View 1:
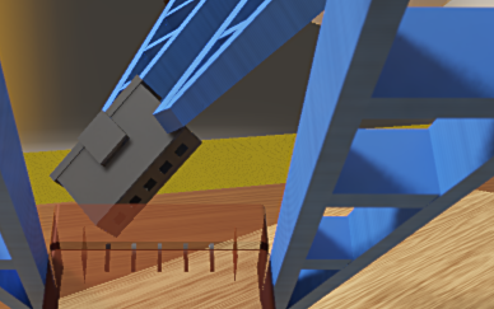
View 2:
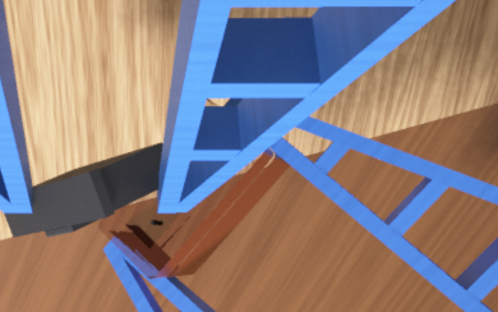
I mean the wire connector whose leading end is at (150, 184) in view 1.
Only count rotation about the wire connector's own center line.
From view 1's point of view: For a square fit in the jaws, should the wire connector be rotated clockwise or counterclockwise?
counterclockwise
